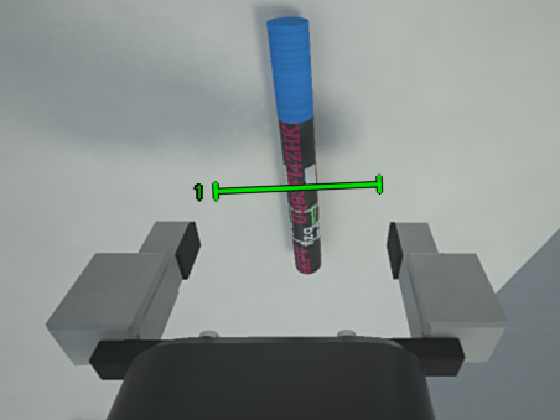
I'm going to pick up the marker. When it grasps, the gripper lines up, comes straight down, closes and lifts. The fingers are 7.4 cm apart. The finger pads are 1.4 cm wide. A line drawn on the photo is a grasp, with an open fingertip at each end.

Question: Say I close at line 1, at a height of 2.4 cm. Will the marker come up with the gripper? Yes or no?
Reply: No
